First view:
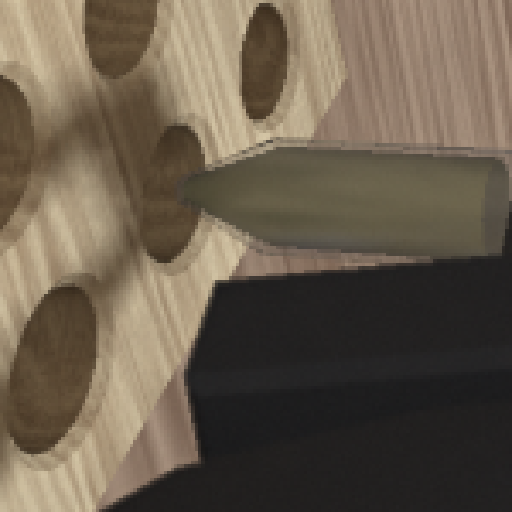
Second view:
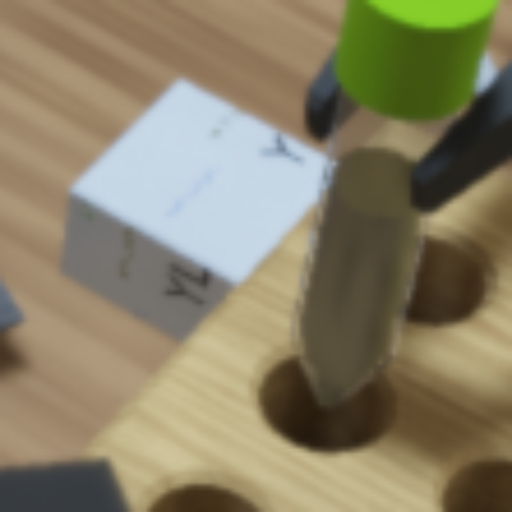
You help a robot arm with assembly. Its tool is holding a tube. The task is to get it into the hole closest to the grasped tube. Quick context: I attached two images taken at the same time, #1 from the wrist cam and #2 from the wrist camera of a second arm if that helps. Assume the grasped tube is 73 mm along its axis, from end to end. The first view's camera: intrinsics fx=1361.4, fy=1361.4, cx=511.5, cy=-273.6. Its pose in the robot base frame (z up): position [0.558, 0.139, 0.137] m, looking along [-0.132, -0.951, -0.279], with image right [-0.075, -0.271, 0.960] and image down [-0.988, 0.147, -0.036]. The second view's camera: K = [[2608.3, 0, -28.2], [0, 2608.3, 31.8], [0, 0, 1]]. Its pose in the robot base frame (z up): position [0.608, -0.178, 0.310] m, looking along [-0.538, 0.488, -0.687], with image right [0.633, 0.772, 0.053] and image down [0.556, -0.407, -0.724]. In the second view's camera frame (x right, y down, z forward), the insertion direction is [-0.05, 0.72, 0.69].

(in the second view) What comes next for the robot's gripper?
It's lined up and straight, so slide it straight in.
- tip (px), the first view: (182, 189)
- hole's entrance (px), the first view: (183, 193)
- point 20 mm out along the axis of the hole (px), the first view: (333, 203)
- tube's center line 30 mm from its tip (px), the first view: (413, 204)
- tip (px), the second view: (329, 397)
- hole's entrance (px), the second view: (323, 396)
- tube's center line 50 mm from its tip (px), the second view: (393, 123)
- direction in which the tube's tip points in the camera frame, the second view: [-0.05, 0.72, 0.69]
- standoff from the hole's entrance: 0.0 cm
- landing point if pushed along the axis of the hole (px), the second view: (328, 398)
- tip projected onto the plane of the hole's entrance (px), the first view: (180, 189)
